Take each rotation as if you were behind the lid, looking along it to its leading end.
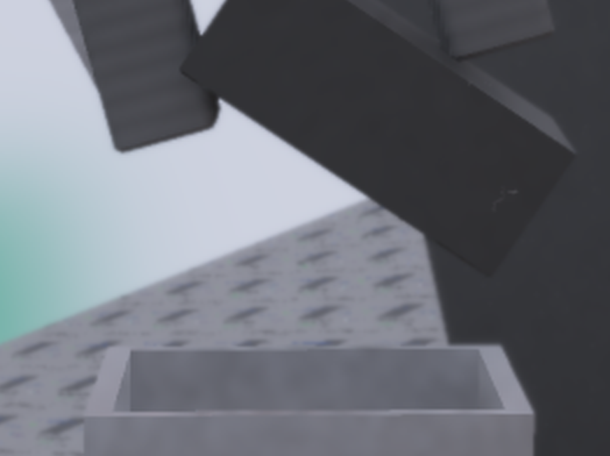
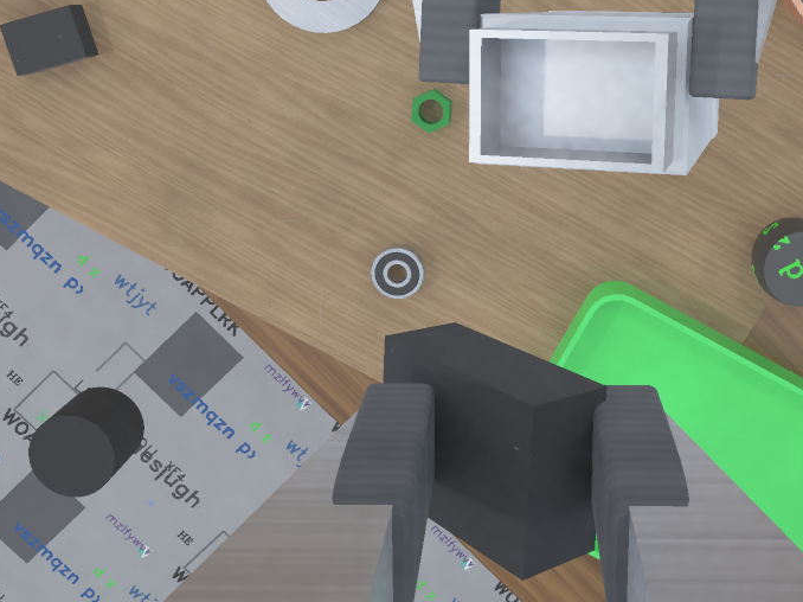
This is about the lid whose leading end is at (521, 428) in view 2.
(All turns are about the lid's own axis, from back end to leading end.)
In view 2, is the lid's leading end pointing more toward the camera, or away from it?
Away
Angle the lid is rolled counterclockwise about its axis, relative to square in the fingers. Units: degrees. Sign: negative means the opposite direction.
-4
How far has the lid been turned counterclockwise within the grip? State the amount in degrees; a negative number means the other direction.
-4
